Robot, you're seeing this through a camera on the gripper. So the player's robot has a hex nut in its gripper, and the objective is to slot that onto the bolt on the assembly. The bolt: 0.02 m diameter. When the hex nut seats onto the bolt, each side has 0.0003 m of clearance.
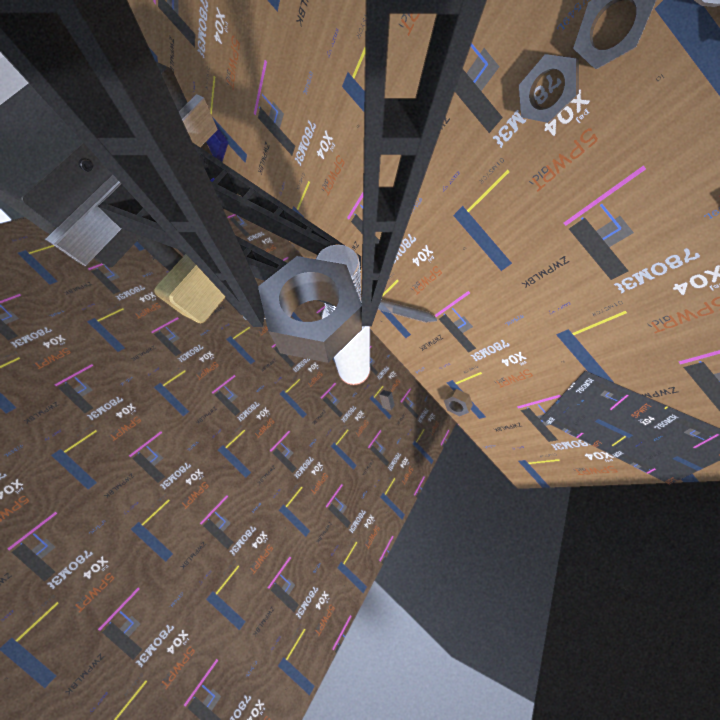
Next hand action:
Tilt the hex nut's back end 3° to the left and 4° nearer to the camera, pivoting on its leading end. Shift the hex nut 14.2 mm to the right and 26.5 mm further from the camera. Then push it straight on.

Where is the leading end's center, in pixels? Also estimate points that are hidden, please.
(315, 321)

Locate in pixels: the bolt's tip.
(336, 262)

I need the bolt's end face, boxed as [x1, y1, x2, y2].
[316, 244, 357, 280]

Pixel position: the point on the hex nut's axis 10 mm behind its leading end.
(312, 307)

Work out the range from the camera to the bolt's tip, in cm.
13.9 cm

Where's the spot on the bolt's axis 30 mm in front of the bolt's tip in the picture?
(327, 205)

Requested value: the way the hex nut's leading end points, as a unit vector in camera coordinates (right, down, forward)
[0.00, 0.41, 0.91]

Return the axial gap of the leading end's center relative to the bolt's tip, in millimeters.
1.6

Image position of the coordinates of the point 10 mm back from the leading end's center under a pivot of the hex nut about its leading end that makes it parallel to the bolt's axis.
(311, 309)

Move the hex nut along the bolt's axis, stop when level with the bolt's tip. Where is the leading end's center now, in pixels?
(316, 323)

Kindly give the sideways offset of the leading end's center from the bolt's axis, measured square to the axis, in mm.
30.1

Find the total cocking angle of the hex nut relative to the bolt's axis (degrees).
5
